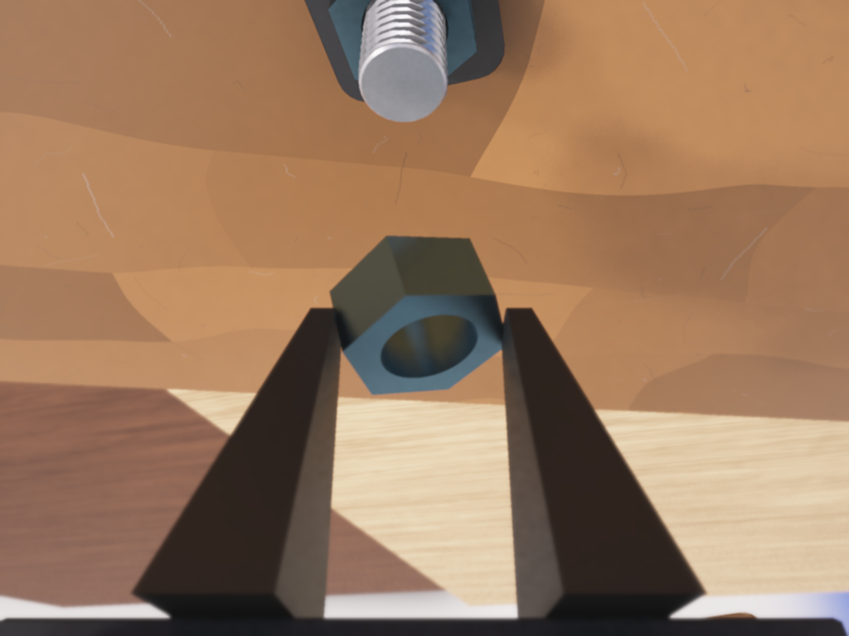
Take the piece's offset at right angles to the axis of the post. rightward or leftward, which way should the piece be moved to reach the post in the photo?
leftward
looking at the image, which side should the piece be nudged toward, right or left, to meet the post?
left
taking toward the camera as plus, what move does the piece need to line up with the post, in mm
+22.7 mm
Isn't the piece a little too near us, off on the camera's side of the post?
No
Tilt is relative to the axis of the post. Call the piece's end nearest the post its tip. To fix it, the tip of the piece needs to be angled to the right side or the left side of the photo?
It needs to be angled to the right side.
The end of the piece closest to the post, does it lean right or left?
It leans left.
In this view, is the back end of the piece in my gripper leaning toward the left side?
No
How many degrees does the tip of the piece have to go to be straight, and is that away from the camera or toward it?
5°, toward the camera
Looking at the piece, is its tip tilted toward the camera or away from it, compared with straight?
away
